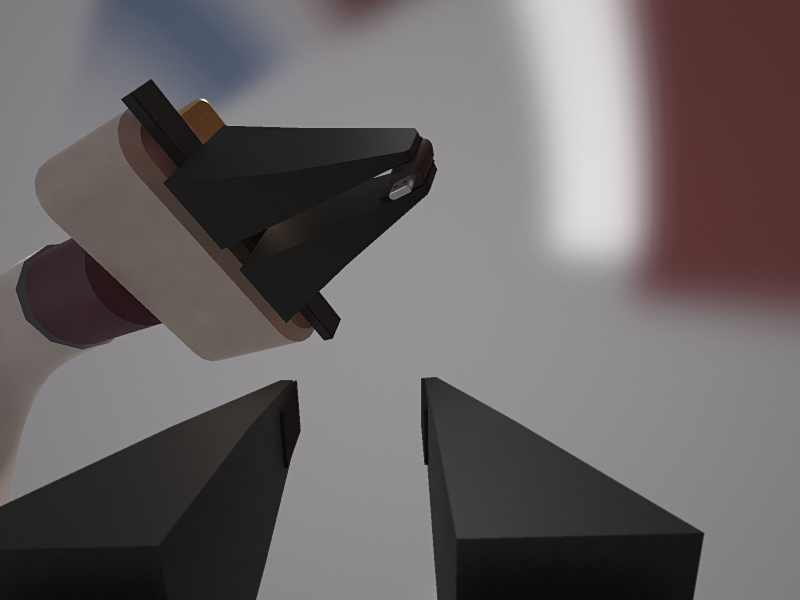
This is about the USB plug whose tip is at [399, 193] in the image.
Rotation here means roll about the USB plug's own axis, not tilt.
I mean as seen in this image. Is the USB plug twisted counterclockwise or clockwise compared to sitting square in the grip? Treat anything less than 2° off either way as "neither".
Counterclockwise
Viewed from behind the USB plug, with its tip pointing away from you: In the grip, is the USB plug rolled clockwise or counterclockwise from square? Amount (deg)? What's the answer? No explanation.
7° clockwise
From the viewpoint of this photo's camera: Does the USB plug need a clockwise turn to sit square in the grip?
Yes
